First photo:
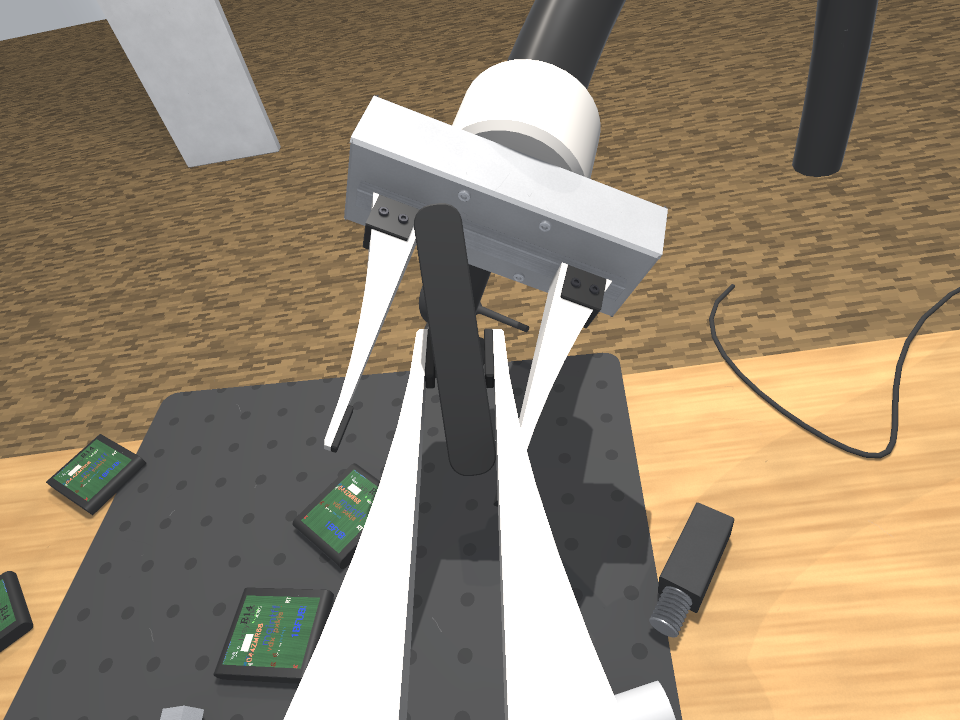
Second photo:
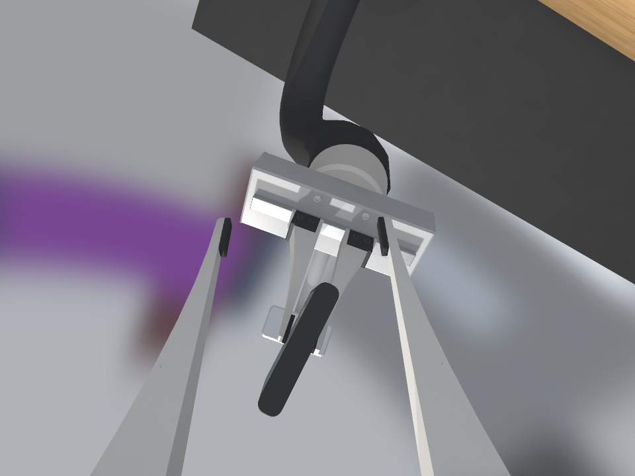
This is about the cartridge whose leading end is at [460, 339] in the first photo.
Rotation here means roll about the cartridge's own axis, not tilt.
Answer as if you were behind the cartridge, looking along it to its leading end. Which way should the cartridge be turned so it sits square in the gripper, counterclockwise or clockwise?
Clockwise

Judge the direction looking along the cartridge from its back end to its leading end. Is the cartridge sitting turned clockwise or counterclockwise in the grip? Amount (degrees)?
8° counterclockwise

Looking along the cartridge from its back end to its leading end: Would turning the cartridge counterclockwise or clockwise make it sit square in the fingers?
Clockwise
